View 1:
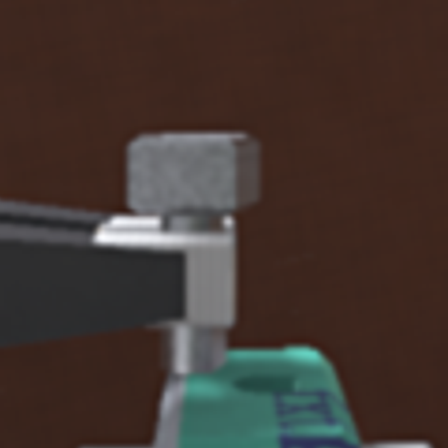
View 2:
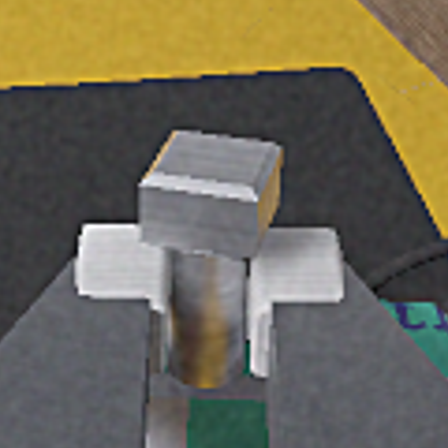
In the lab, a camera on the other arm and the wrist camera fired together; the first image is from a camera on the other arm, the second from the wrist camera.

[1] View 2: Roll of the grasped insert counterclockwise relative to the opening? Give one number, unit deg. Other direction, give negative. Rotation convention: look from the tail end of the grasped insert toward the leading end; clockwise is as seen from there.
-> -14
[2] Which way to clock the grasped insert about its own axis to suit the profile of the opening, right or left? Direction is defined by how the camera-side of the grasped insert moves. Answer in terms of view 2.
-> Right
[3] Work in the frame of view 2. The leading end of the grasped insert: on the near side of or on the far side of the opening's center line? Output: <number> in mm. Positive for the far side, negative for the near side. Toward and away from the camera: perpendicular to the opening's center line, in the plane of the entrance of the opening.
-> -9
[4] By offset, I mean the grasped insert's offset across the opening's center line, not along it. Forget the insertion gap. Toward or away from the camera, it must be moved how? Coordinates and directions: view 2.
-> Away from the camera
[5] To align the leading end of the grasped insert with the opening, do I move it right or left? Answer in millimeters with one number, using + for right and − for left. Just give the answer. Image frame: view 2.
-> 8
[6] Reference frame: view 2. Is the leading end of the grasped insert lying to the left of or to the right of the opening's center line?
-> Left
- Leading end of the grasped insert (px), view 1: [198, 366]
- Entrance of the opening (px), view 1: [273, 383]
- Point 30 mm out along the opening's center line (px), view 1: [272, 117]
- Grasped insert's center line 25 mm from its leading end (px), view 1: [196, 156]
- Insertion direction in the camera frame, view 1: [0.01, 1.00, 0.05]
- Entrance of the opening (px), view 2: [273, 326]
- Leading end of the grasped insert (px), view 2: [205, 365]
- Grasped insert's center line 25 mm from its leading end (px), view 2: [212, 177]
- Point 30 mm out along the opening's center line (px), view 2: [292, 106]
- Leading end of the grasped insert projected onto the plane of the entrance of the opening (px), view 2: [205, 366]
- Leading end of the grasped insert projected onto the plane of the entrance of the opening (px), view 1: [198, 368]
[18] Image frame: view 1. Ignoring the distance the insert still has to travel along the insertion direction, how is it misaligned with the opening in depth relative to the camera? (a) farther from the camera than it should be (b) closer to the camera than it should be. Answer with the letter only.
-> a
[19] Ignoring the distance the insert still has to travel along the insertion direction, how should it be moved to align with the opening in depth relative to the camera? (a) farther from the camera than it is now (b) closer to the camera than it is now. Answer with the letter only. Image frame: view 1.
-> b
